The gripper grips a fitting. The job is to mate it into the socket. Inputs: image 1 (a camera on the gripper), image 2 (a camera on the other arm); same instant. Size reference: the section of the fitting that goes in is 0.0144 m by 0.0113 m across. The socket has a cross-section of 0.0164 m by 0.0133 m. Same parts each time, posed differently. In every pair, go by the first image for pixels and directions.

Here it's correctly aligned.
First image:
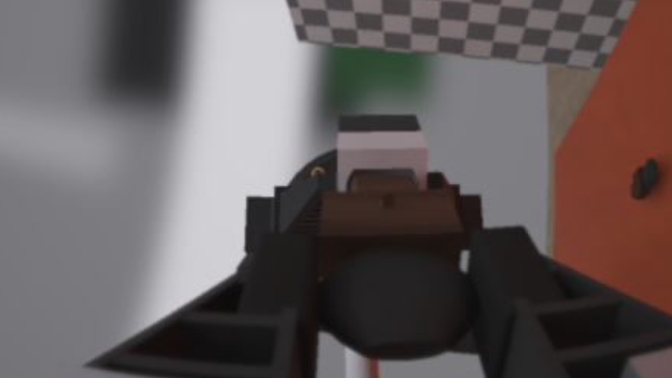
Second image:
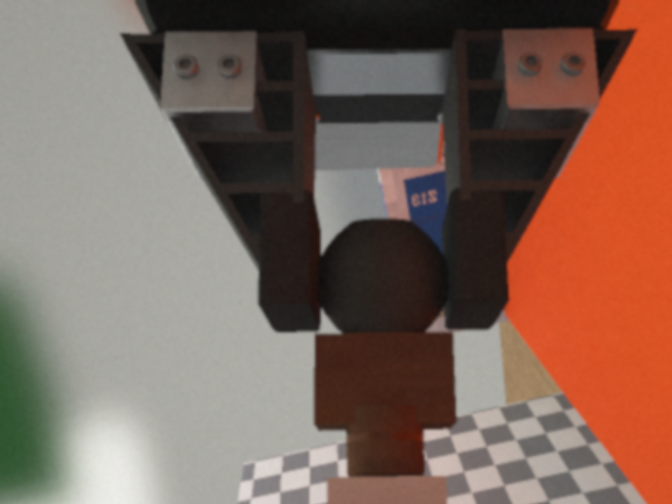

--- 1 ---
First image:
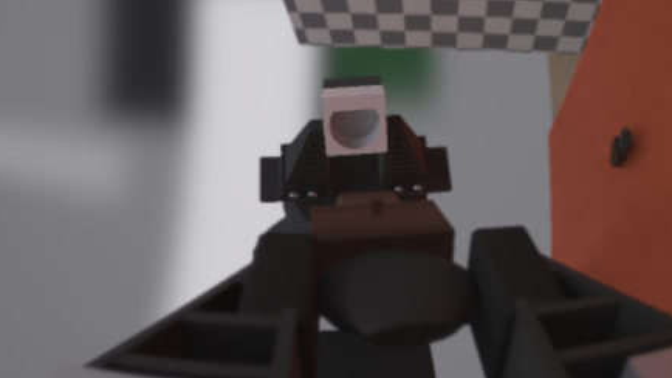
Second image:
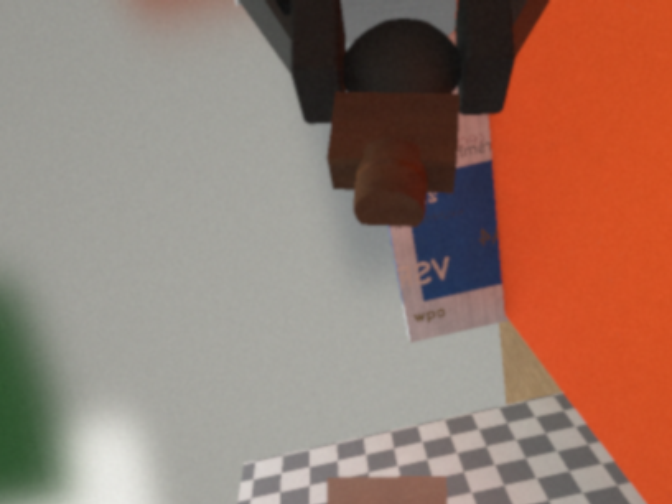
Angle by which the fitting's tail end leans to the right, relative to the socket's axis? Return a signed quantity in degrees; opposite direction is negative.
5

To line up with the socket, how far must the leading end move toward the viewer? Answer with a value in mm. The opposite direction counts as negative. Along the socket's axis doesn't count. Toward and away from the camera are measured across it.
1

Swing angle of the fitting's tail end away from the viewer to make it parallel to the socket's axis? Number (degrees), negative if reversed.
8

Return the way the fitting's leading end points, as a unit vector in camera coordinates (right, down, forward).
[-0.11, -0.10, 0.99]

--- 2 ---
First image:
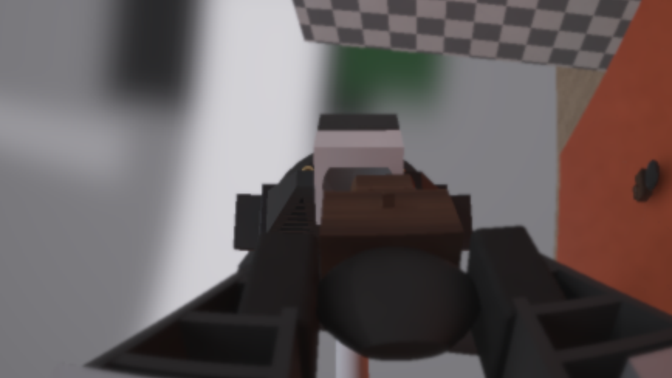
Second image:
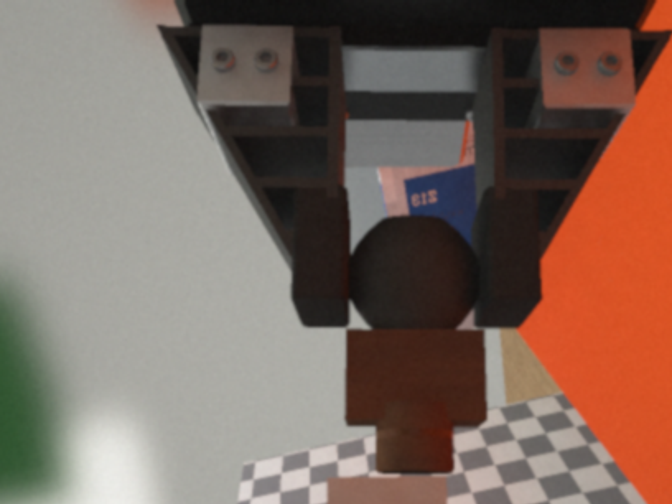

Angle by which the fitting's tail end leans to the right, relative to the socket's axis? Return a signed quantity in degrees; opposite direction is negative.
1

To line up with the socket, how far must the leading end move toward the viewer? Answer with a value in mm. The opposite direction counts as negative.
0

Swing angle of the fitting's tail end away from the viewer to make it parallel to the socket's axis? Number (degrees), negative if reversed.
0

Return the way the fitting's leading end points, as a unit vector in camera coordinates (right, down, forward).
[-0.01, -0.25, 0.97]

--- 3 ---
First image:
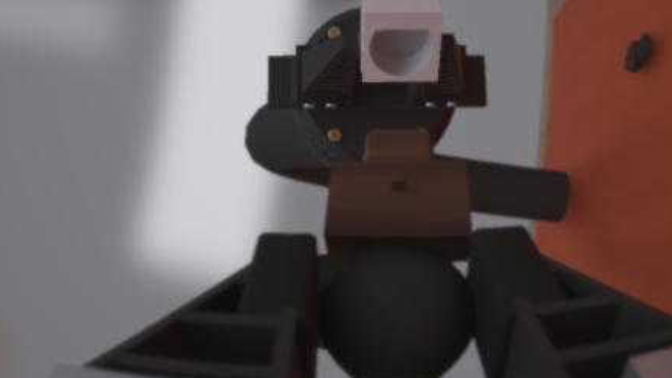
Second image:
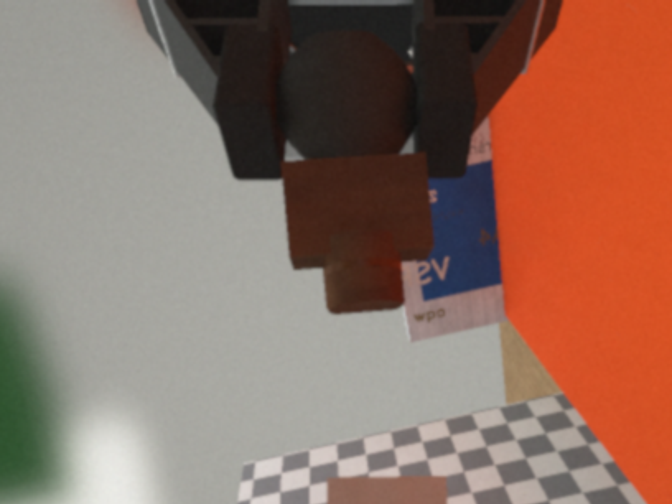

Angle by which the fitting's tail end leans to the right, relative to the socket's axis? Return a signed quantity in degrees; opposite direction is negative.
-6

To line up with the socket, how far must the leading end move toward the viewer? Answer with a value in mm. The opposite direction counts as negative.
5

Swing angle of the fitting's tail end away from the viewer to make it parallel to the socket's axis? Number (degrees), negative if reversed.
-9

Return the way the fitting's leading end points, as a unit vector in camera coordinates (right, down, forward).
[0.06, -0.64, 0.77]
